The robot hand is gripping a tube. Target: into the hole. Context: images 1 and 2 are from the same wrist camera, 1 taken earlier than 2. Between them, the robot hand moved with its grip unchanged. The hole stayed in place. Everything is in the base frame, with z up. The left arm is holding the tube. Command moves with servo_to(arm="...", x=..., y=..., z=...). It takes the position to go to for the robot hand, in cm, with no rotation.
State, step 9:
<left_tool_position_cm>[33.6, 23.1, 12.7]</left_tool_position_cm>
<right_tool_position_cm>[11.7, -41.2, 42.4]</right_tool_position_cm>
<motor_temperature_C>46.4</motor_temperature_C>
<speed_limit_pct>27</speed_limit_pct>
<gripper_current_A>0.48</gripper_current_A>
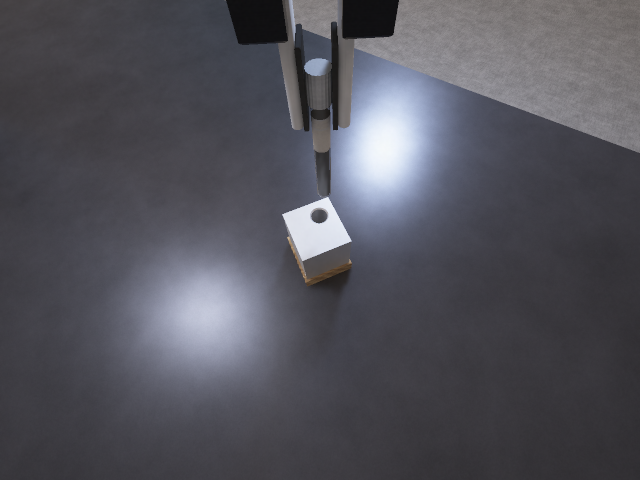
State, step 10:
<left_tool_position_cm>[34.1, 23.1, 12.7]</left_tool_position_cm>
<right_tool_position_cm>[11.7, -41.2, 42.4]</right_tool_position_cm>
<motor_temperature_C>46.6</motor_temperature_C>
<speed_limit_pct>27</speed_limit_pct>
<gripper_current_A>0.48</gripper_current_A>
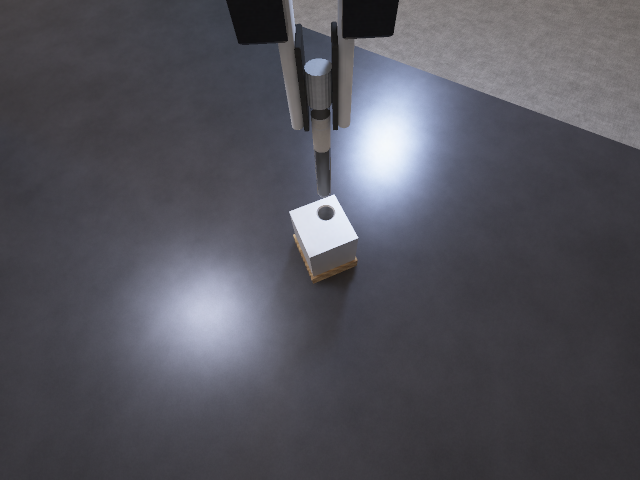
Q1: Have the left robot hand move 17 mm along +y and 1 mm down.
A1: servo_to(arm="left", x=34.1, y=24.8, z=12.6)
